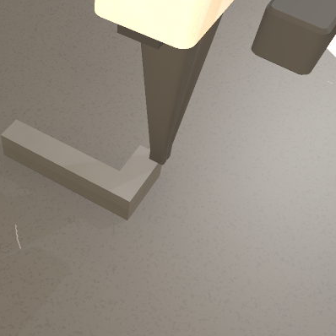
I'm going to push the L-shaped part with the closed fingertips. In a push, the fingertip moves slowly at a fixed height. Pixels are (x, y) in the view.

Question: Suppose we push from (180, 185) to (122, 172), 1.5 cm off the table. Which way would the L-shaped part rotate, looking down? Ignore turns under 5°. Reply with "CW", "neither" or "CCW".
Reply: neither
